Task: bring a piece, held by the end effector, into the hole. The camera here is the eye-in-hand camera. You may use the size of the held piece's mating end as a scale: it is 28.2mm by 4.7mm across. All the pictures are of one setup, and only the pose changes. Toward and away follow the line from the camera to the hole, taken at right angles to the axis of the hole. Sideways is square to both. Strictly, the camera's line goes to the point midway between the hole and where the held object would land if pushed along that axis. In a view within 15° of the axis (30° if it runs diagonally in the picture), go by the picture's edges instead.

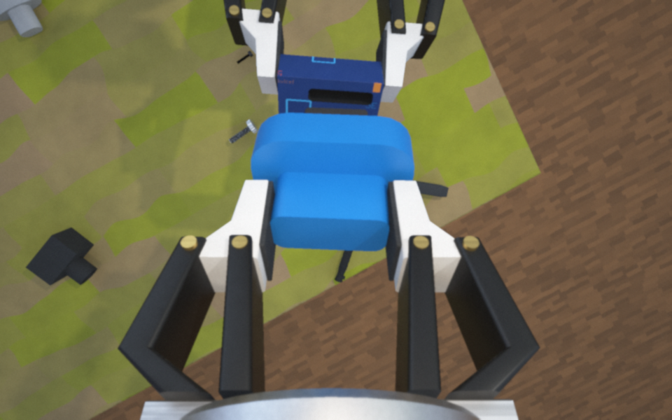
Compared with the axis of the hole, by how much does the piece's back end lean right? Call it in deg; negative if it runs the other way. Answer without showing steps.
-2
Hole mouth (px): (340,97)

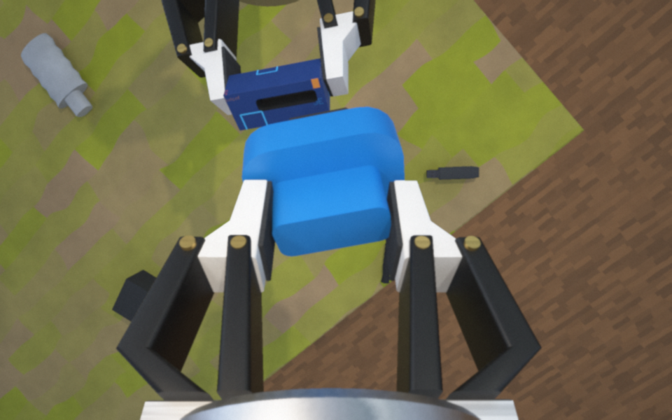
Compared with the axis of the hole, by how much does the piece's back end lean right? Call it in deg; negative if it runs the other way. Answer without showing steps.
5
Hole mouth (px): (286,100)

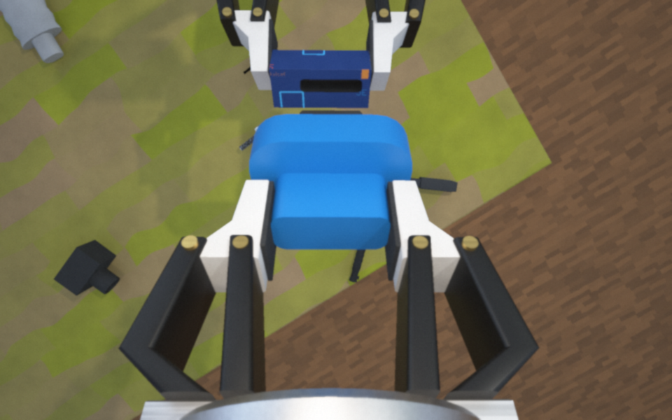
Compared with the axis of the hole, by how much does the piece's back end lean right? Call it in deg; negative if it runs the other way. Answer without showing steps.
0
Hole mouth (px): (331,85)

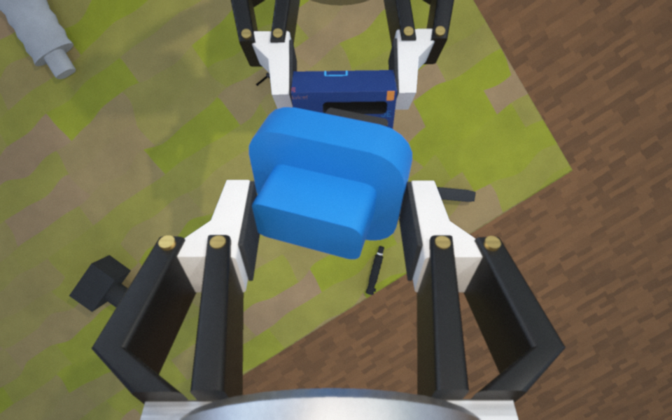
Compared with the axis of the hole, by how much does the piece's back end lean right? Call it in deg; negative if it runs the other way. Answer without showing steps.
-18
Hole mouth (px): (354,108)

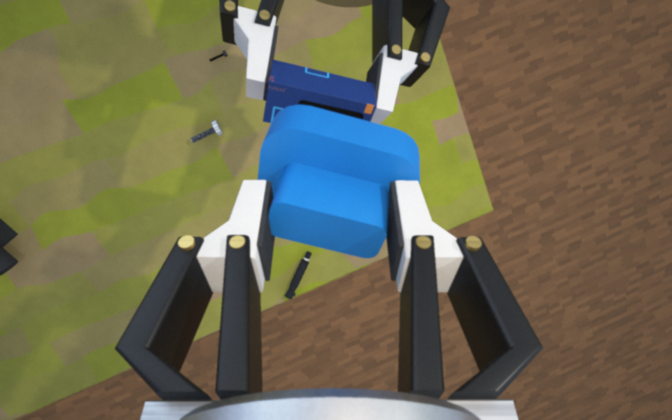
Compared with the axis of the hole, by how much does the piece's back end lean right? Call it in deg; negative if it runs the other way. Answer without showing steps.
-8
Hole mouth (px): (330,112)

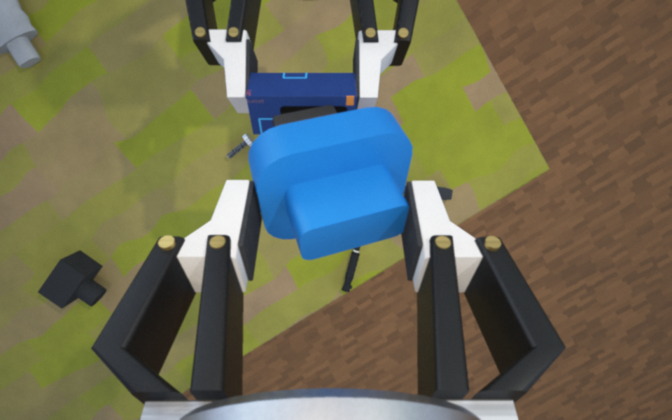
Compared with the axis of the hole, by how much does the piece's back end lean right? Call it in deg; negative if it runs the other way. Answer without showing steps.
18
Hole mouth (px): (313,112)

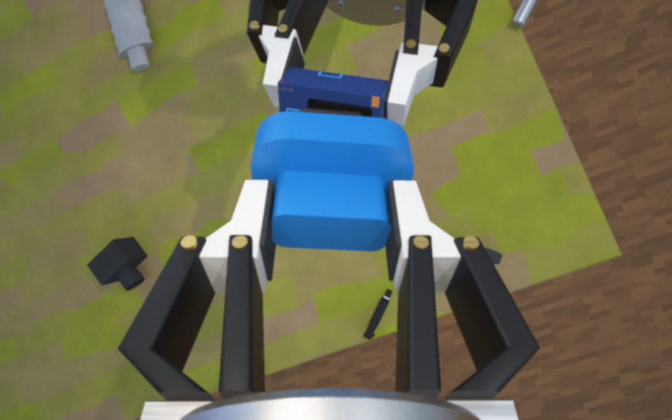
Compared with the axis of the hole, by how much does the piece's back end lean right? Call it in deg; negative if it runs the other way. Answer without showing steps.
17
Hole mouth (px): (339,109)
